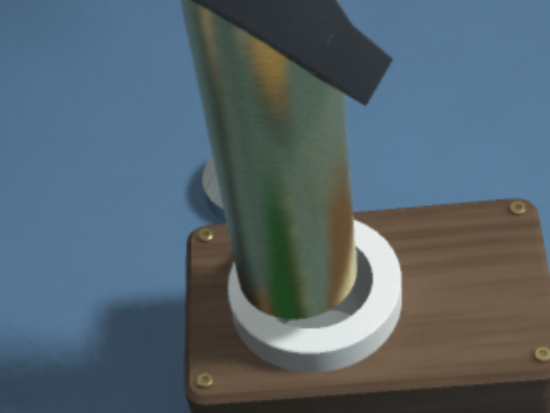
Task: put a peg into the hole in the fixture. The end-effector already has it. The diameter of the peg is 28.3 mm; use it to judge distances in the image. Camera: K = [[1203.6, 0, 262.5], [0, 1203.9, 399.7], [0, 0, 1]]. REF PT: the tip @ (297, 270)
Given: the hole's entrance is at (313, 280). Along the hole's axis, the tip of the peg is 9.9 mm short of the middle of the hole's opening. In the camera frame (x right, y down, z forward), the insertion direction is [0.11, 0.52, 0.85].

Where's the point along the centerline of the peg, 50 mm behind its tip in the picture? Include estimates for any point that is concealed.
(276, 119)

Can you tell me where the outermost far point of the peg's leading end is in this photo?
(291, 225)

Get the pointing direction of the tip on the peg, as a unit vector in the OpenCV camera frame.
[0.11, 0.52, 0.85]

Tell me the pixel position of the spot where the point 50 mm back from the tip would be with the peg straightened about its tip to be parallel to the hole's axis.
(276, 119)

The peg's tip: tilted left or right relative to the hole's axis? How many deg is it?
0 degrees

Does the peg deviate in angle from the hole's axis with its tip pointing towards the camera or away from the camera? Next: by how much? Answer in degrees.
0 degrees

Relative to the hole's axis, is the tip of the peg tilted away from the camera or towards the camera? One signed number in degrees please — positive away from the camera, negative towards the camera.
0

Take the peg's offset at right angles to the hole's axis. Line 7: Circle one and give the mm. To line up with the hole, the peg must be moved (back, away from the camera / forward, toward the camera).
Back, away from the camera, 4 mm

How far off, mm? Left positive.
4 mm

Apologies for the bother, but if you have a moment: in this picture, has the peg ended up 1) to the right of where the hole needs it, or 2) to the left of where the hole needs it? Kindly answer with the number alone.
2
